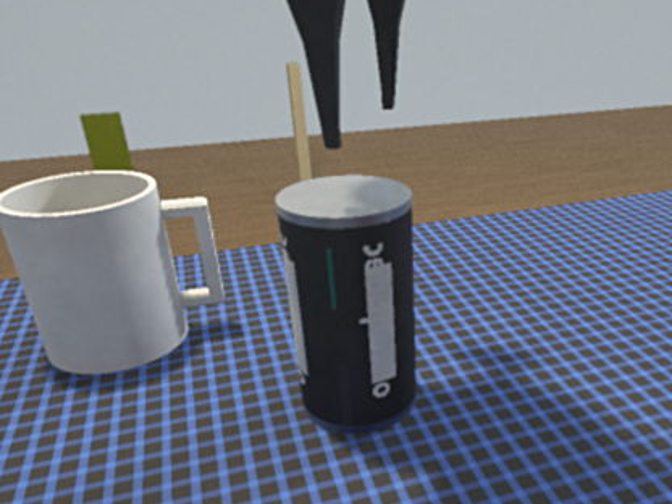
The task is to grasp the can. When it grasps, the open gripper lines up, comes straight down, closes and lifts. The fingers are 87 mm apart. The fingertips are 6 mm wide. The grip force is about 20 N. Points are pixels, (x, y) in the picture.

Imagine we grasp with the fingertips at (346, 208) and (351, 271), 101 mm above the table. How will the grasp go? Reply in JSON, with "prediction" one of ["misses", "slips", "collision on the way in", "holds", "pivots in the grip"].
{"prediction": "holds"}
